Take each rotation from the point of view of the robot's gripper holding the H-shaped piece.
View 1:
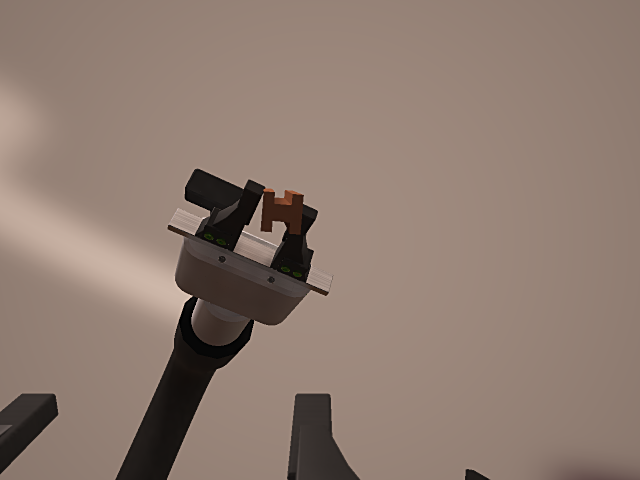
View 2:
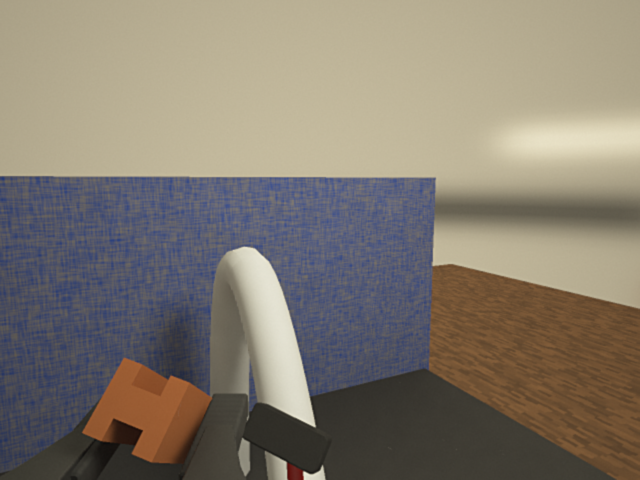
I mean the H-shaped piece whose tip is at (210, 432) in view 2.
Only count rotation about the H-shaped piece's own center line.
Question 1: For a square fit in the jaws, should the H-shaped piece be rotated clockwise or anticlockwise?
anticlockwise

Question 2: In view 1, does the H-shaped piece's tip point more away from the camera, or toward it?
toward
